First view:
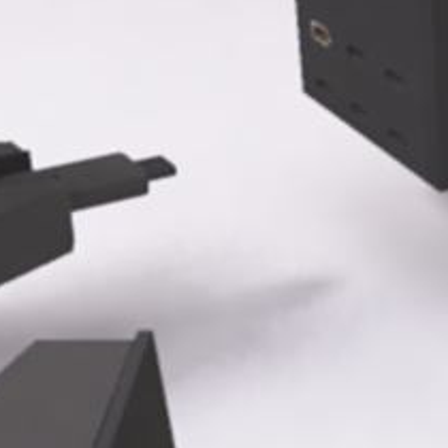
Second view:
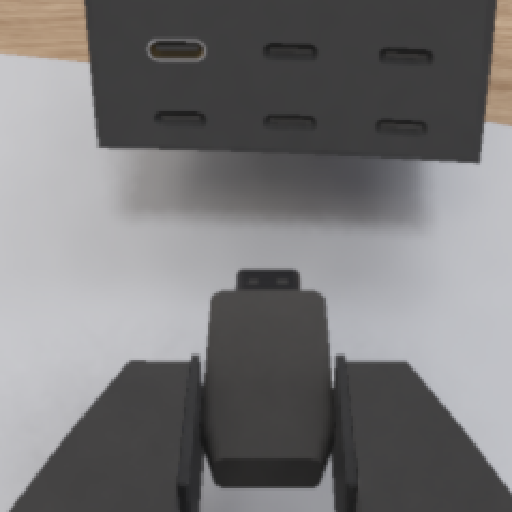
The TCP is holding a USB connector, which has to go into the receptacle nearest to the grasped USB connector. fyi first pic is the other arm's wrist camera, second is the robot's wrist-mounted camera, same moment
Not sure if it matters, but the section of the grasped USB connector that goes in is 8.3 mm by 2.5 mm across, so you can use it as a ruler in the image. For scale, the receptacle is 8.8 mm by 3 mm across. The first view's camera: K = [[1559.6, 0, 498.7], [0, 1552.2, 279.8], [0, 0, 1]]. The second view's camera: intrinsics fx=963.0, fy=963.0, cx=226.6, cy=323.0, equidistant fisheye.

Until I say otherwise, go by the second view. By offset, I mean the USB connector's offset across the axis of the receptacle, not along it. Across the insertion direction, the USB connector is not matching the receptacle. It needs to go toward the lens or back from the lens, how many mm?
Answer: Toward the lens, 2 mm.
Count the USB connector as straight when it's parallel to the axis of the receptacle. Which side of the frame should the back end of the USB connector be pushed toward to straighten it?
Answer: Left
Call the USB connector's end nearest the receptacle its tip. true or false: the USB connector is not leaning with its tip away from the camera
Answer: false
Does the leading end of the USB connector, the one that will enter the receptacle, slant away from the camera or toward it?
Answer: away
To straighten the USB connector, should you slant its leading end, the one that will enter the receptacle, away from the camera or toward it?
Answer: toward
